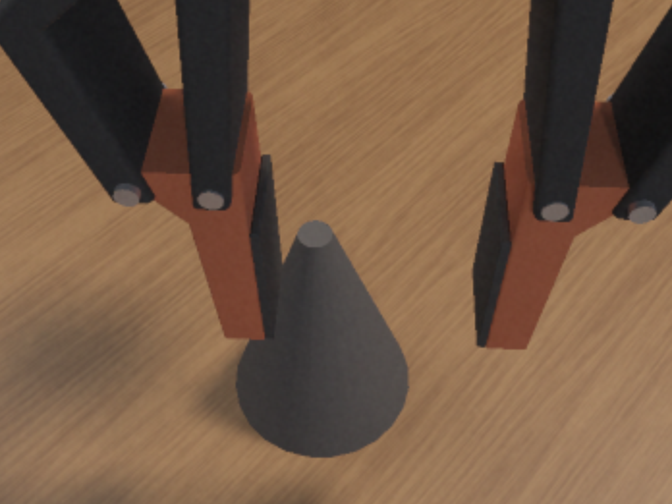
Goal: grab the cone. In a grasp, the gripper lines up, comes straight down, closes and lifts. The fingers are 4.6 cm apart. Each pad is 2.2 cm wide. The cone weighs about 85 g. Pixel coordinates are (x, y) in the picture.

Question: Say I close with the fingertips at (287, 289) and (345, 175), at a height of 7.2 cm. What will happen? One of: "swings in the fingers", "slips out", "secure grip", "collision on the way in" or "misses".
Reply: secure grip
